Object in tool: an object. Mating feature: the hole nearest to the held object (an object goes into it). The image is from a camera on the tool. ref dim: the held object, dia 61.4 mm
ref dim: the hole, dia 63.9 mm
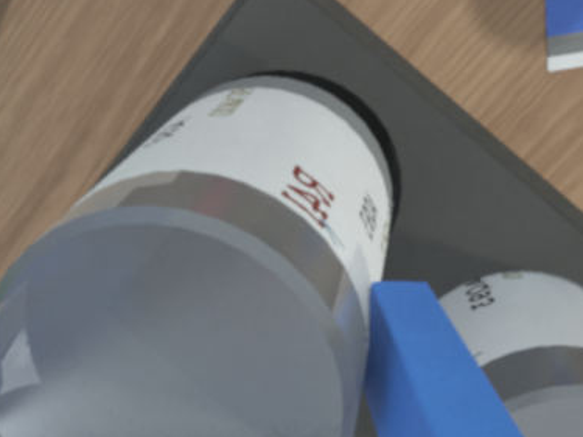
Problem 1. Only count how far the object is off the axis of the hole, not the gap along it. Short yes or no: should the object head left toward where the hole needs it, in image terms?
No
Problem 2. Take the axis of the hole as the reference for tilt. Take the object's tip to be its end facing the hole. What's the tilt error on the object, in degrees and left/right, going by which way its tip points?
8° right
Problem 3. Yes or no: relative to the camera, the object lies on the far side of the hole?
No
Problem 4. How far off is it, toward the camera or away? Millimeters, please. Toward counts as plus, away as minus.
+2.7 mm
